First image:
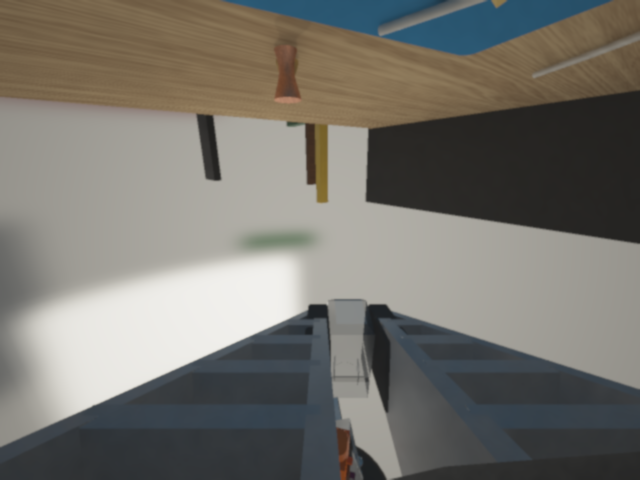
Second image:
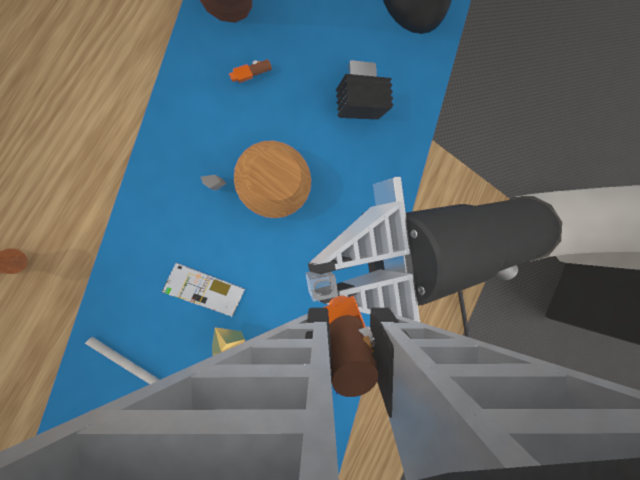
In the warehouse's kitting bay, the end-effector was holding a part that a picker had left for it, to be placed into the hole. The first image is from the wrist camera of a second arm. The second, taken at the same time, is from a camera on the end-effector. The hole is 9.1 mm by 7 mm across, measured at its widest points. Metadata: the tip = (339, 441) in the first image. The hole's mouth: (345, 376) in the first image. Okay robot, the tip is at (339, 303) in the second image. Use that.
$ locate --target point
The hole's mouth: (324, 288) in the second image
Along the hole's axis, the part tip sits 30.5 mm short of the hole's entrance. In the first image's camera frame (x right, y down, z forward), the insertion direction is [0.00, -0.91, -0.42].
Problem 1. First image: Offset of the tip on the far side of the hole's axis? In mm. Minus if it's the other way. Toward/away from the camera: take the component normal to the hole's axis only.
-1.3
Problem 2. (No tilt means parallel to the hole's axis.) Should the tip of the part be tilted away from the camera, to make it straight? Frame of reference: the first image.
Yes
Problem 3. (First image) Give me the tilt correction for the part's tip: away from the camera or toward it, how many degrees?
Away from the camera, 9°
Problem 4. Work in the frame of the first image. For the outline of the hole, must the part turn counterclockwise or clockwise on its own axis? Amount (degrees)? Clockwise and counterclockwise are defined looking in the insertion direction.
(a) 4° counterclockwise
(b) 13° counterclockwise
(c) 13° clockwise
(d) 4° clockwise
c
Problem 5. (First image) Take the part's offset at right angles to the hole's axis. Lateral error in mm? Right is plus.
-0.9 mm
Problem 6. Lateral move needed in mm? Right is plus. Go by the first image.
0.9 mm
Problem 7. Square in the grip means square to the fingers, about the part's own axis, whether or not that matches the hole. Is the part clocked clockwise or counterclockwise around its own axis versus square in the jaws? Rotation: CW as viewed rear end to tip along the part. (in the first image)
Counterclockwise
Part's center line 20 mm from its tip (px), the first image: (339, 462)
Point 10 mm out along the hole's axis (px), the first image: (344, 398)
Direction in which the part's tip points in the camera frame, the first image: [-0.05, -0.83, -0.55]
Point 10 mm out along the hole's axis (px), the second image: (327, 293)
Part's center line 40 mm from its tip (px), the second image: (353, 371)
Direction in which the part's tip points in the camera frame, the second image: [0.00, -0.11, 0.99]
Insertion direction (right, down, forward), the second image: [-0.14, -0.04, 0.99]
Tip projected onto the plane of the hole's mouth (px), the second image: (326, 285)
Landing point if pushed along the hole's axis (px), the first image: (342, 380)
